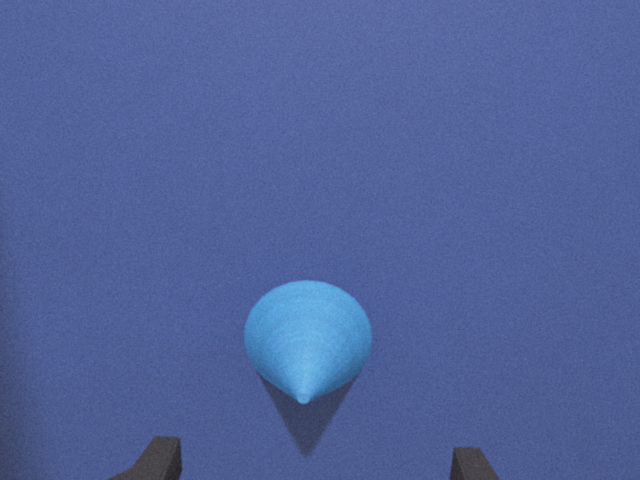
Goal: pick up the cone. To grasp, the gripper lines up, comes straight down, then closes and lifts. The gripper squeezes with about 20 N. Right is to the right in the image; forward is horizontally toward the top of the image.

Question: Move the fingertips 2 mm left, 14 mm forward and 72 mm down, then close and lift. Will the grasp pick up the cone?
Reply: No
